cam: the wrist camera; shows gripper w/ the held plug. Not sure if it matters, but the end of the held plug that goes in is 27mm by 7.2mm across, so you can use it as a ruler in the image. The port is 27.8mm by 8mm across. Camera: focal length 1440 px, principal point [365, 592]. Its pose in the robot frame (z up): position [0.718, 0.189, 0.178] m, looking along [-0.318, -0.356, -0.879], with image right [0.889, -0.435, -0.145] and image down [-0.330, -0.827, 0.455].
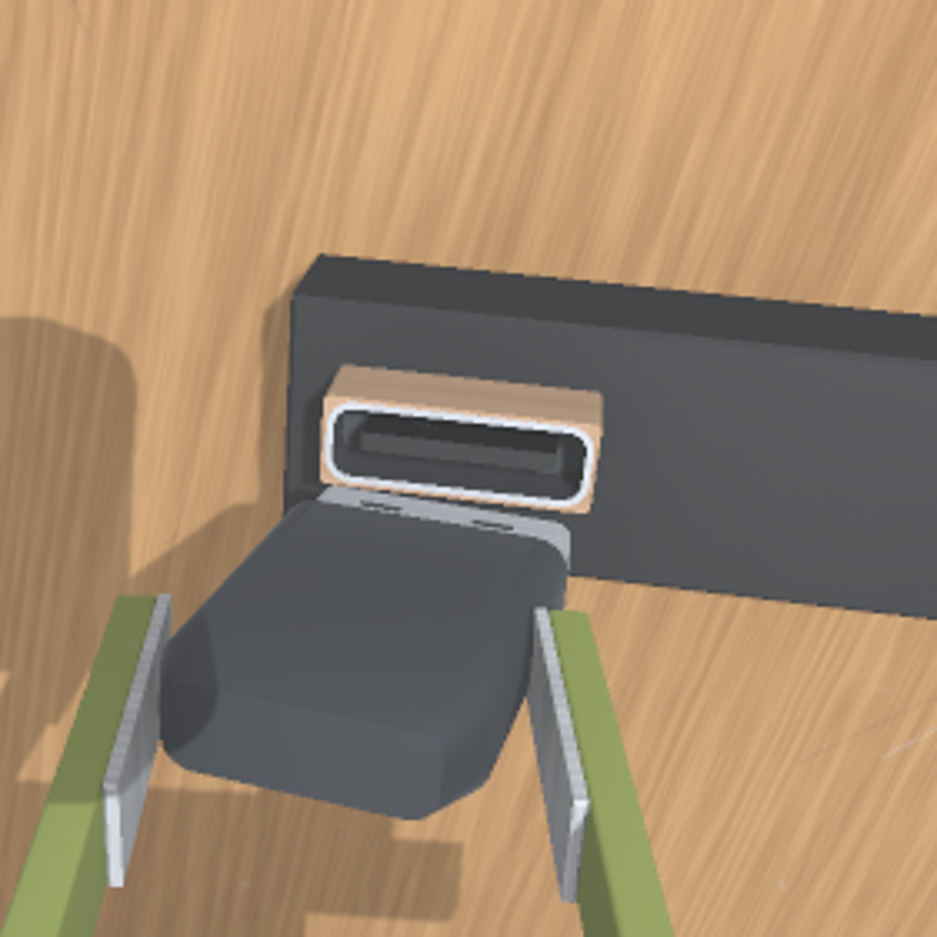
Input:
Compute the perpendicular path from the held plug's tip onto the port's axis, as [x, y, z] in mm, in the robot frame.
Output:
[2.6, 4.2, 0.0]
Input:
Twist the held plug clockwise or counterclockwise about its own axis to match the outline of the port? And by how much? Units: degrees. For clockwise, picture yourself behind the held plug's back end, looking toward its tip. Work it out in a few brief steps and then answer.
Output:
Across its tip, its midline runs from [322, 513] to [569, 555]
Matched to the port, that would run from [322, 510] to [569, 558]
So it's rolled about 2° counterclockwise
So: 2 degrees clockwise
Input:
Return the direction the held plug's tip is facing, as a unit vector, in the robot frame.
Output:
[0.15, -0.08, -0.99]
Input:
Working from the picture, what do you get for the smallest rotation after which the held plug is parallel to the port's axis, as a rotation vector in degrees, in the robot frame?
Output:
[5, 9, 0]
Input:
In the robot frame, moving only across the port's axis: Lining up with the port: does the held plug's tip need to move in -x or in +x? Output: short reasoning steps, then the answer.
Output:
Move right ≈ -0.4 mm, along [0.80, -0.60, 0.00]
Move away from the camera ≈ -4.9 mm, along [-0.60, -0.80, 0.00]
x: -0.4 × 0.8 + -4.9 × -0.6 = 2.6 mm
So: +x
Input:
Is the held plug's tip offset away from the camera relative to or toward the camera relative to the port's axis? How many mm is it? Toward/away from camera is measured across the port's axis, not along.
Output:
4.9 mm away
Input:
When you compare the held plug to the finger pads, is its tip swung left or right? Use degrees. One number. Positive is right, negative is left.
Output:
18
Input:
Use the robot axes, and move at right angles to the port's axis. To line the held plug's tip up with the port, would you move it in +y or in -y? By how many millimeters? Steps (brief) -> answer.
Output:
Move right ≈ -0.4 mm, along [0.80, -0.60, 0.00]
Move away from the camera ≈ -4.9 mm, along [-0.60, -0.80, 0.00]
y: -0.4 × -0.6 + -4.9 × -0.8 = 4.2 mm
So: 4.2 mm +y
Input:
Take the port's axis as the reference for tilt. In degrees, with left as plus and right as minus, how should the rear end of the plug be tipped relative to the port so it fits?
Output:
-10°
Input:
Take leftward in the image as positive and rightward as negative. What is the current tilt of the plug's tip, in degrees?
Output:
-10°
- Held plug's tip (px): [443, 533]
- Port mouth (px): [457, 454]
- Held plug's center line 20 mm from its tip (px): [385, 618]
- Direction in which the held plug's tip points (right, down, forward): [0.31, -0.43, 0.85]
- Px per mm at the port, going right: 9.1
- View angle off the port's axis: 22 degrees
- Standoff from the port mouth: 10.3 mm
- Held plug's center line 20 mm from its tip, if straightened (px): [422, 623]
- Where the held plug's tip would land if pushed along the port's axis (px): [452, 495]
